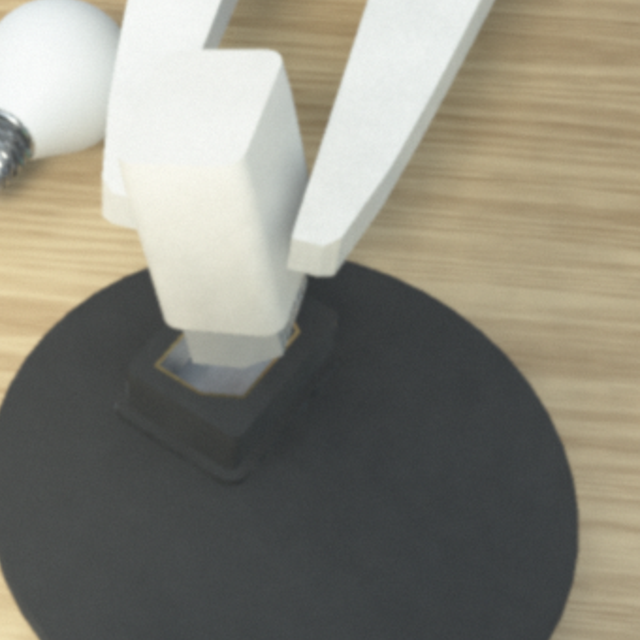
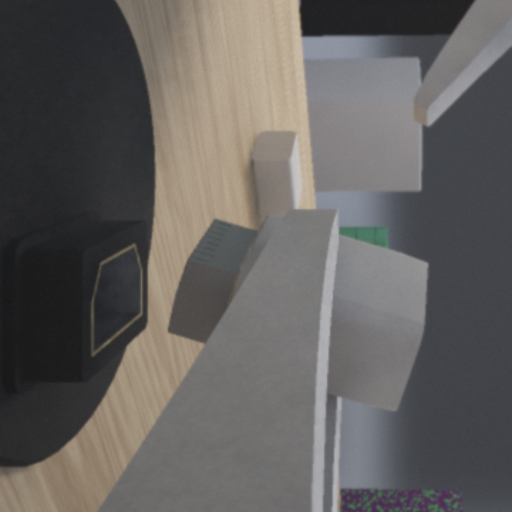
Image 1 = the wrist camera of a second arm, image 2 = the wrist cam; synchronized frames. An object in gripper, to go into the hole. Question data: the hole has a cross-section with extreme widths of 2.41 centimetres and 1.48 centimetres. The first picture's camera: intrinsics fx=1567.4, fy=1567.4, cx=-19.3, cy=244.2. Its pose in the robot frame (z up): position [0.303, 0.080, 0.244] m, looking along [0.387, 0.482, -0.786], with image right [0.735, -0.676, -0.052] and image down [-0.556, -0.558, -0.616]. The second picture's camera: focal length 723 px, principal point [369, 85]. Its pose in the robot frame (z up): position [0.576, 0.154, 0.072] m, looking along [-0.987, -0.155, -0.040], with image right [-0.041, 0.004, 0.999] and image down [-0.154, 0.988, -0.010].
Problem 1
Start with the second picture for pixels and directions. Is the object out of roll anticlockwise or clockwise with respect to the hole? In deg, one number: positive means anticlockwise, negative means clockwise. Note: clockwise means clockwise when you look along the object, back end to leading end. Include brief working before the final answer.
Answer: Across its leading end, its midline runs from [188, 296] to [201, 237]
Matched to the hole, that would run from [184, 301] to [204, 233]
So it's rolled about 19° anticlockwise
Answer: 19

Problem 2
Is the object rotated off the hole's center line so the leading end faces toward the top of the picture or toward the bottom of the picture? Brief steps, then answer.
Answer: Leading end at [194, 267]
30 mm back along its center line: [338, 310]
If it were straight, that would be at [344, 267]
The difference has a component of 43.5 px toward the bottom of the picture
At about 5.24 px/mm, that's 43.5 / 5.24 = 8.3 mm
Its back end leans asin(8.3 / 30) = 16° that way, so its leading end points toward the top of the picture
Answer: Up

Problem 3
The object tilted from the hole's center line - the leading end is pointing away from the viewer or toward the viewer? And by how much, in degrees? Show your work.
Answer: If it were straight, the object would be seen about 74° from end-on
It's seen about 80° from end-on
Its back end leans 80 - 74 = 6° away from the viewer, so its leading end points toward the viewer
Answer: 6 degrees toward

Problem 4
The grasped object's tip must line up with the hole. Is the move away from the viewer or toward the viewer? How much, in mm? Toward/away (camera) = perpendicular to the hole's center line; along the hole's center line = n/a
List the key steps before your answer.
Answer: The second picture: leading end at [194, 267], hole at [118, 293]
The first picture: leading end at [253, 315], hole at [233, 341]
Let g be the gap along the axis, d the offset away from the second picture's camera, and s the offset downward in the second picture
s ≈ -4.9 mm
In the second picture it looks 13.9 mm out along the axis: 0.93 g + 0.35 d + 0.01 s = 13.9
In the first picture it looks 4.7 mm out along the axis: 0.57 g - 0.61 d + 0.55 s = 4.7
Solving: g = 14.5 mm, d = 1.4 mm
Answer: 1.4 mm toward

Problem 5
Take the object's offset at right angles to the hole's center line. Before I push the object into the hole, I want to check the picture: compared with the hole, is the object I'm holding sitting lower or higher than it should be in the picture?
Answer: higher

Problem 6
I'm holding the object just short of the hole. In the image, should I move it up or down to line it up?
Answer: down
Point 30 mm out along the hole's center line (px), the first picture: [247, 234]
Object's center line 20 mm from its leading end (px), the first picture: [231, 228]
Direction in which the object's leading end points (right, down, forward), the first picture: [0.29, 0.71, 0.64]
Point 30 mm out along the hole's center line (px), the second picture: [270, 293]
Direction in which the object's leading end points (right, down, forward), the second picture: [-0.96, -0.28, 0.02]
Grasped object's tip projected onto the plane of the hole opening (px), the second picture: [123, 267]
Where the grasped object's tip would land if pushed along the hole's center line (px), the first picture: [246, 363]
